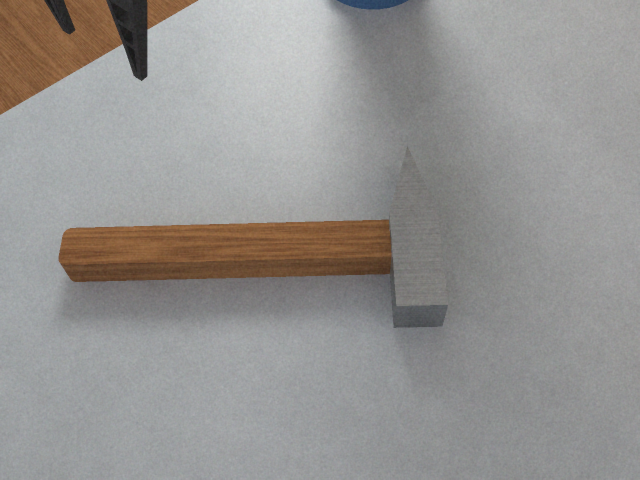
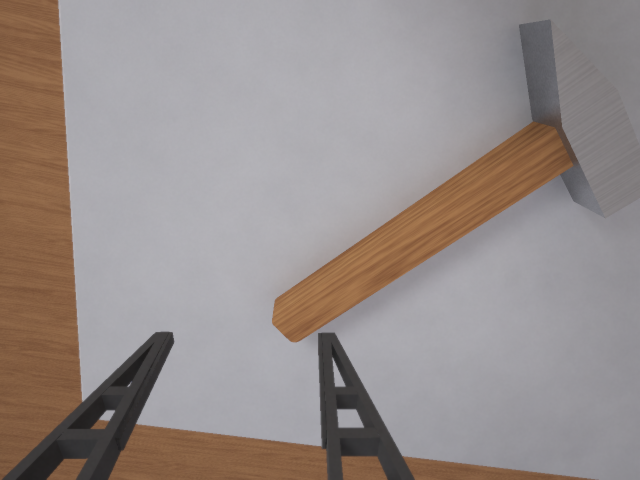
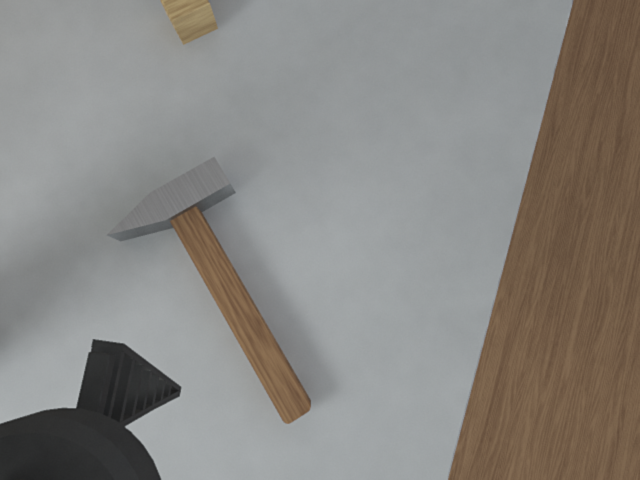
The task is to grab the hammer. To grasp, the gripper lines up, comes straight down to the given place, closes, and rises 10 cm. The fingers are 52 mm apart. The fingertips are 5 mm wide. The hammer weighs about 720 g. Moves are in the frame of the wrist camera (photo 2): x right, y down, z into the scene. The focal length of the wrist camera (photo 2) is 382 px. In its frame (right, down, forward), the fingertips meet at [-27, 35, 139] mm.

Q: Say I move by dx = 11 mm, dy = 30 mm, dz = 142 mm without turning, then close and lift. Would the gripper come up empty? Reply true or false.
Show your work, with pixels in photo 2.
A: Open fingertips: [263, 328] and [334, 328]
Their height above the table: 8 mm
Way in: clear.
The fingers overlap it by 15 mm from their tips.
They meet a corner or a slope.
That's too steep for friction to hold.
Answer: true

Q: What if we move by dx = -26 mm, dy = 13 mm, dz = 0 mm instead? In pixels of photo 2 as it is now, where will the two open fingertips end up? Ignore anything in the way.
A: [100, 373] and [245, 373]

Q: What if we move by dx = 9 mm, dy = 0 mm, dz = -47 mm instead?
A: [134, 387] and [352, 387]

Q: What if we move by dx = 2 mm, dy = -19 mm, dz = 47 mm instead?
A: [214, 273] and [322, 275]

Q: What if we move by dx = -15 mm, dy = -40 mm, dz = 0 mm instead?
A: [132, 225] and [276, 227]
